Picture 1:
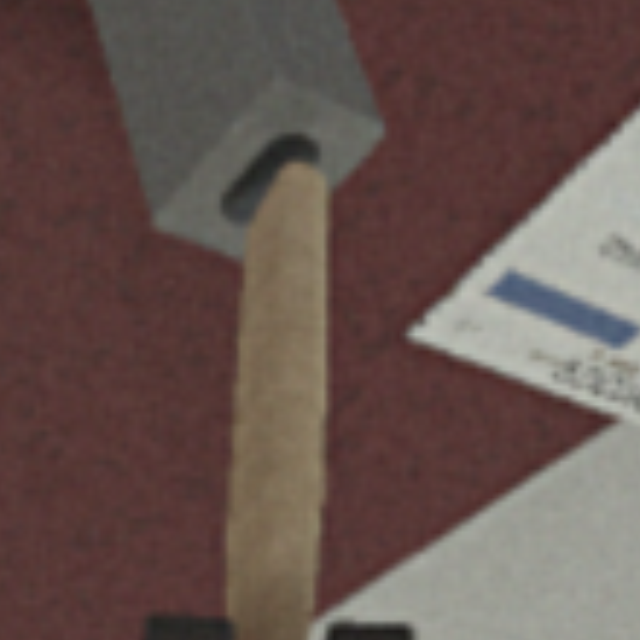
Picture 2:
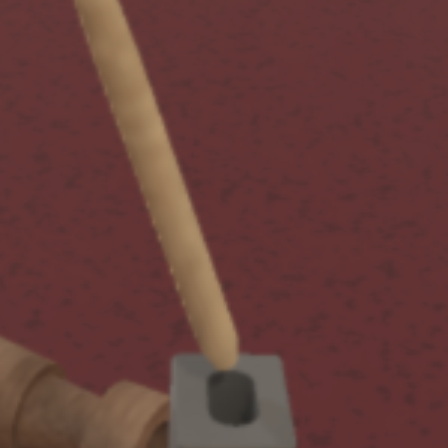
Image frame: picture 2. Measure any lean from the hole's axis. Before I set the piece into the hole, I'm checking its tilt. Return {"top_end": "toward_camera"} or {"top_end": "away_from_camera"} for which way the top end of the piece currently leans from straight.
{"top_end": "toward_camera"}
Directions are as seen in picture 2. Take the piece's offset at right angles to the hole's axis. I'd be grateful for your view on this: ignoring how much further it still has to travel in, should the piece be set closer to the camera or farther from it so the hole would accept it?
closer
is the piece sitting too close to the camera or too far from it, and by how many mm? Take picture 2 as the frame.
too far from the camera, 2.6 mm
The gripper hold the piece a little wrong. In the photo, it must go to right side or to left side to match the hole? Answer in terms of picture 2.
Right side
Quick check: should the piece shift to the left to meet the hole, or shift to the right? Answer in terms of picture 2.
It should shift to the right.
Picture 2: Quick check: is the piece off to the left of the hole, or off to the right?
It's off to the left.
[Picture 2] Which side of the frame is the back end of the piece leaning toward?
Left
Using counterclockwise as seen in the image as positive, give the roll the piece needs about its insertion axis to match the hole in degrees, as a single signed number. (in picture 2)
-9
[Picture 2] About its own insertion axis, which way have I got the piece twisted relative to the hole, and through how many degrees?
Counterclockwise, through 9 degrees.
